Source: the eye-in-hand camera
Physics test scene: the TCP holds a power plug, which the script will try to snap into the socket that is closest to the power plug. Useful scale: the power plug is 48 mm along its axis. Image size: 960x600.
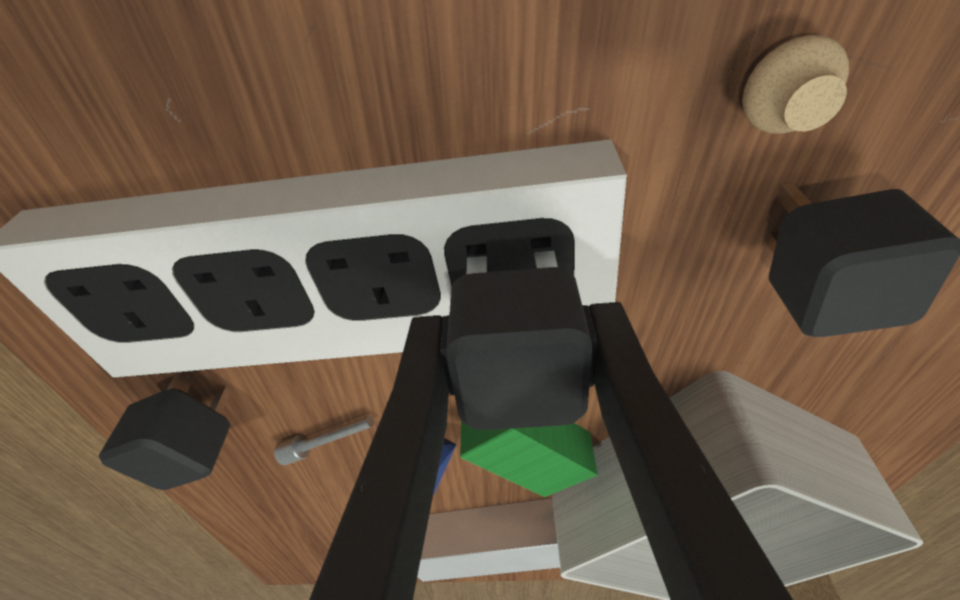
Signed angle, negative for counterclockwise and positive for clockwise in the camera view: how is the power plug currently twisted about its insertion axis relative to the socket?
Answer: 2°

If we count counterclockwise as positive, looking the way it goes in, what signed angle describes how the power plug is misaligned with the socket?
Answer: -2°

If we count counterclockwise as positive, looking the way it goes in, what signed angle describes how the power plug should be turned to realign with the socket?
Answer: 2°

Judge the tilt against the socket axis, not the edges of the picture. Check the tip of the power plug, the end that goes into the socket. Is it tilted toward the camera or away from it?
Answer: Away from it

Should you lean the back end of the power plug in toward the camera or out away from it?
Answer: away

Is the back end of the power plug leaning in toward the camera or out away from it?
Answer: toward
